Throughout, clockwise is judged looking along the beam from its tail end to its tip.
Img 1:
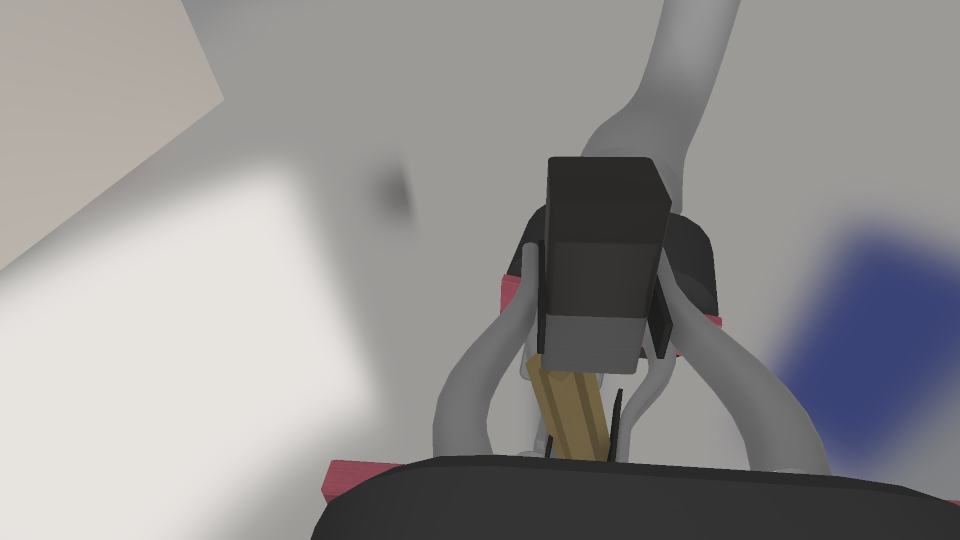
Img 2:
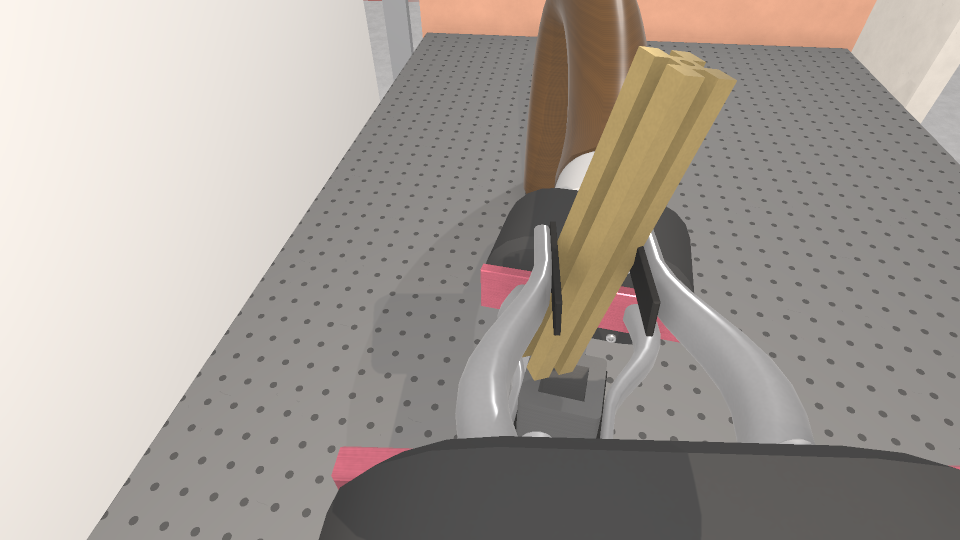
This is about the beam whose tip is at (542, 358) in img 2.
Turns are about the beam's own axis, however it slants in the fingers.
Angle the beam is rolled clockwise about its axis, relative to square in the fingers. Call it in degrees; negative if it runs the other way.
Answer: -28

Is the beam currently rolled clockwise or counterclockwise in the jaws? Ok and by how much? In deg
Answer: 28° counterclockwise

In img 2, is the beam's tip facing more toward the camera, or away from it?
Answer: away

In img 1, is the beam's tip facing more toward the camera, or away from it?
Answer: toward
